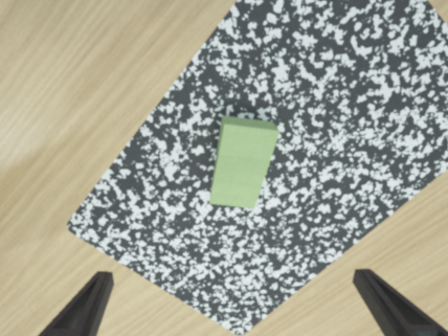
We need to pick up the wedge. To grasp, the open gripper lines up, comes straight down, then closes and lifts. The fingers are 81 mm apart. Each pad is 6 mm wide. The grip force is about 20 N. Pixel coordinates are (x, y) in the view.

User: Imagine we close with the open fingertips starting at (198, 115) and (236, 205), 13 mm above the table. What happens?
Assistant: It slips out of the fingers as they lift.
